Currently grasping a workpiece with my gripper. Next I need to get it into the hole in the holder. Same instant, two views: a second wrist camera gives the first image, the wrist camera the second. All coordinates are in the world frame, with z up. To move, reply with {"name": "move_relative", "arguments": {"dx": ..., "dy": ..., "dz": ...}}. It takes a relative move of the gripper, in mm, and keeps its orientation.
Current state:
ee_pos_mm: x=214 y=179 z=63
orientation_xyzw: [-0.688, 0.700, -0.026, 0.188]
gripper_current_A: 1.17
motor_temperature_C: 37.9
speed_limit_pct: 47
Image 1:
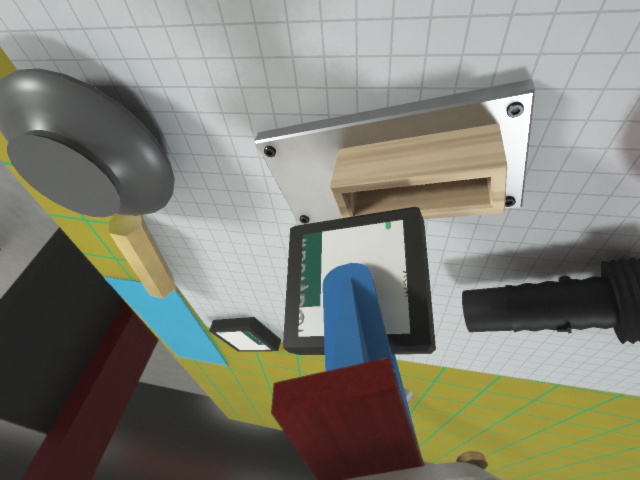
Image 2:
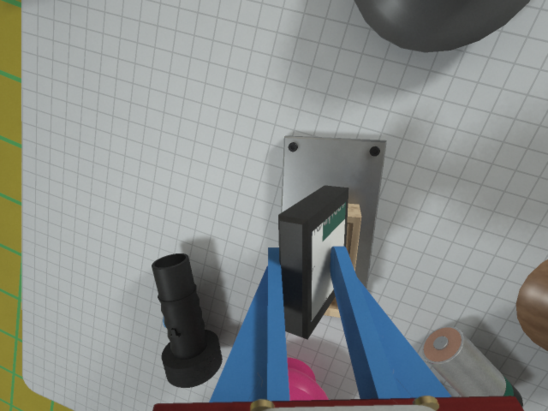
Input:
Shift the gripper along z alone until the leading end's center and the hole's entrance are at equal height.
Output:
{"name": "move_relative", "arguments": {"dx": 0, "dy": 0, "dz": -7}}
